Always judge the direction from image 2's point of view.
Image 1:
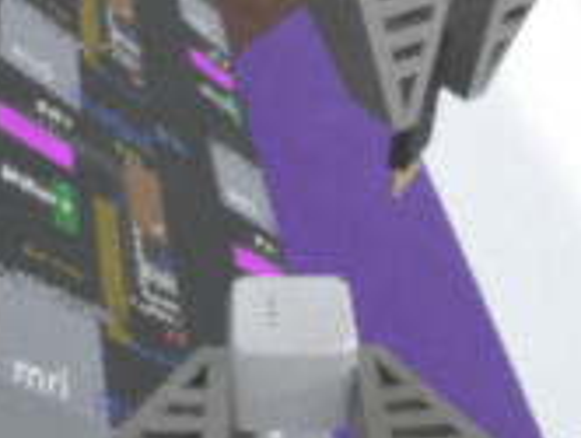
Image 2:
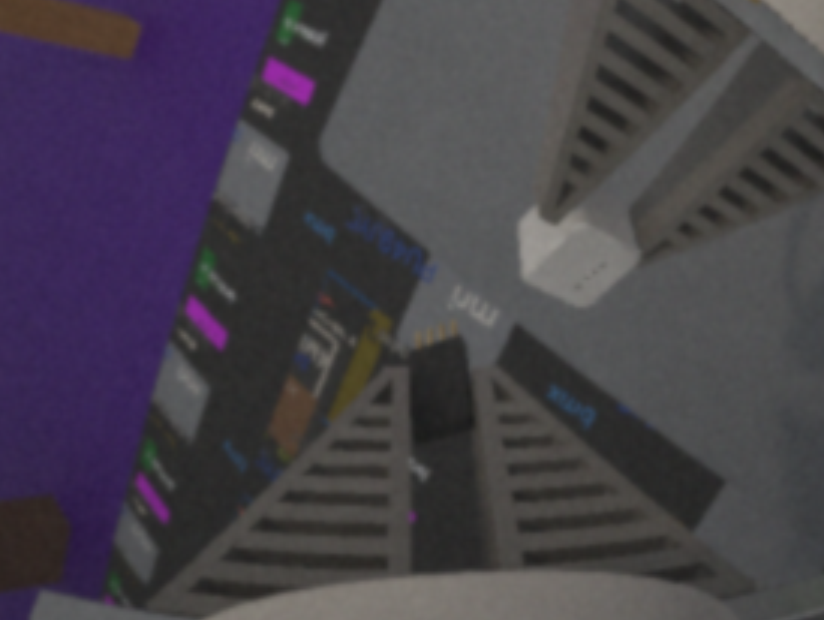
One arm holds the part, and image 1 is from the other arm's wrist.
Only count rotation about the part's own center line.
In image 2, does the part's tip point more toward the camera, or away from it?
away
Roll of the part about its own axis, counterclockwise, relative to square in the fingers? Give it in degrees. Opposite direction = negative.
22.9
